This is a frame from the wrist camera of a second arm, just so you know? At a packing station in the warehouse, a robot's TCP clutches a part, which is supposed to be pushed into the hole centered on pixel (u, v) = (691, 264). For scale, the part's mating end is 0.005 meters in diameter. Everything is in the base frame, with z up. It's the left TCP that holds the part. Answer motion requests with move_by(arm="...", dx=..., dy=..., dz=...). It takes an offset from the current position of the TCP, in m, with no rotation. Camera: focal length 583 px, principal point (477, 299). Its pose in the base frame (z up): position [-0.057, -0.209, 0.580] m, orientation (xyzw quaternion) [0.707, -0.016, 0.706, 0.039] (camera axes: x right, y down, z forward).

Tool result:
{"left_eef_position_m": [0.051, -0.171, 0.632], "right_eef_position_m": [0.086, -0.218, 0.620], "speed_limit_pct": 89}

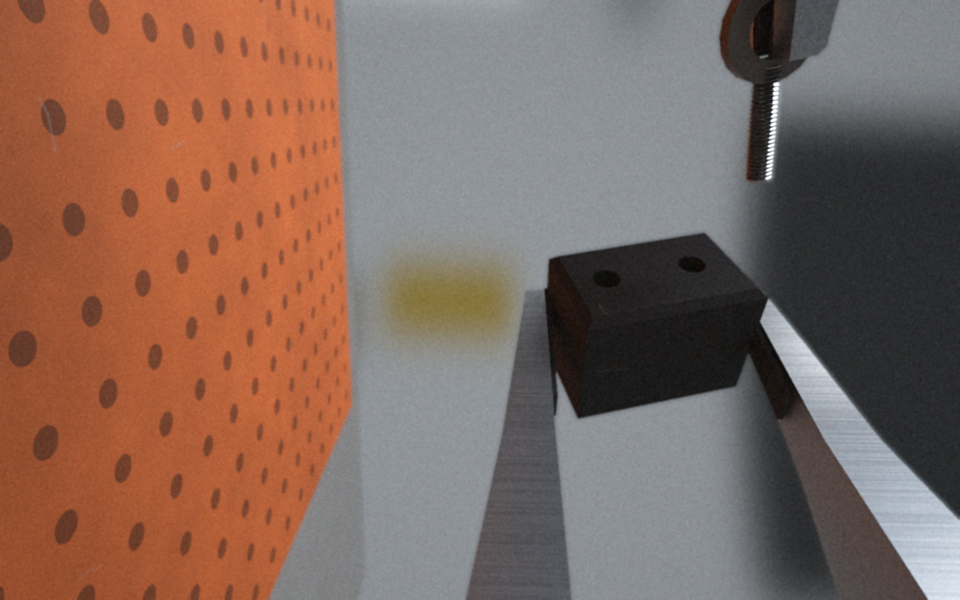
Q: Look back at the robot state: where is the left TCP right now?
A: [0.051, -0.171, 0.632]
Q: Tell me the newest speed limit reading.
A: 89%
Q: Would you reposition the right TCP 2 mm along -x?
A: move_by(arm="right", dx=-0.002, dy=0.000, dz=0.000)
